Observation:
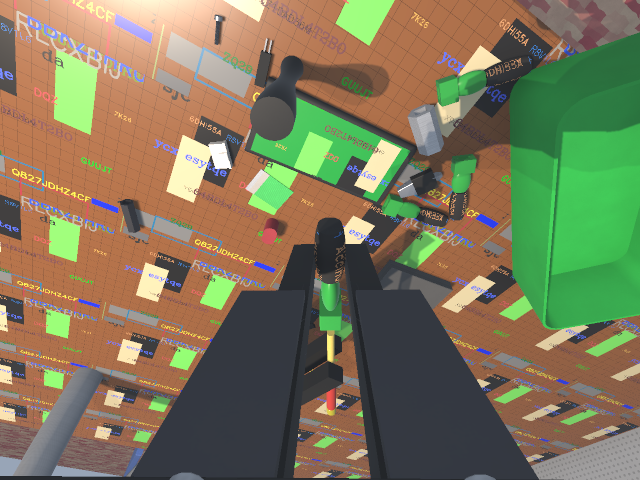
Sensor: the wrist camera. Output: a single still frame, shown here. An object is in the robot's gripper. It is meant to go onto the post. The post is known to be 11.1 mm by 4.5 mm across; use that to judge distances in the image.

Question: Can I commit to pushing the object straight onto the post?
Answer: Yes. It's lined up and straight, so slide it straight on.
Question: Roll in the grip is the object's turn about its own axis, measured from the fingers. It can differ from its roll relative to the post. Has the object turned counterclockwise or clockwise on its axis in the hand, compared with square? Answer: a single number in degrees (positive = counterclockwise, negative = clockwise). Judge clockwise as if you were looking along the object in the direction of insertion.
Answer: 0.0
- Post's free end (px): [330, 327]
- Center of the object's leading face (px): [330, 316]
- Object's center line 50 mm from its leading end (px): [330, 253]
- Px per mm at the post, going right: 1.7
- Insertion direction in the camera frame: [0.02, 0.76, 0.65]
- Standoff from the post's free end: 11.0 mm
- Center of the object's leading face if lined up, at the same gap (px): [330, 316]
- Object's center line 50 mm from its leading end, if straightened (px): [330, 253]
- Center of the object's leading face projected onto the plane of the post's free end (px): [330, 327]
